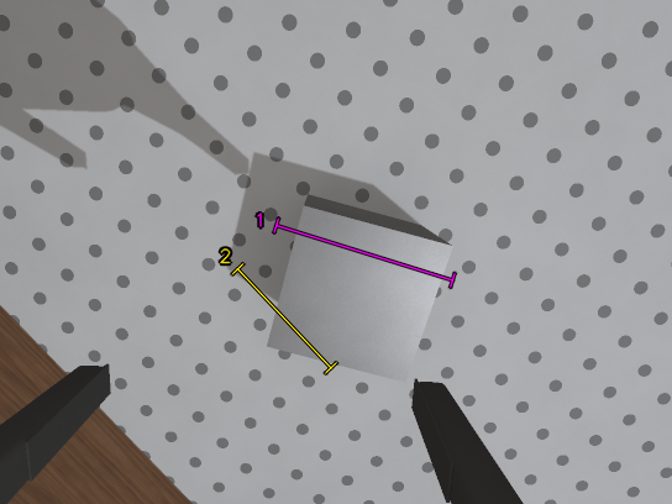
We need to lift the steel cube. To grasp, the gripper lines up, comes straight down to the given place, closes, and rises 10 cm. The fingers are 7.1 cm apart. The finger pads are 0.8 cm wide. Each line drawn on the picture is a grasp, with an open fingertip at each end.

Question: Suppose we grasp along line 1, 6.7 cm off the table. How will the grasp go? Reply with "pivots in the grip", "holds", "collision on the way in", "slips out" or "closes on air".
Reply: closes on air
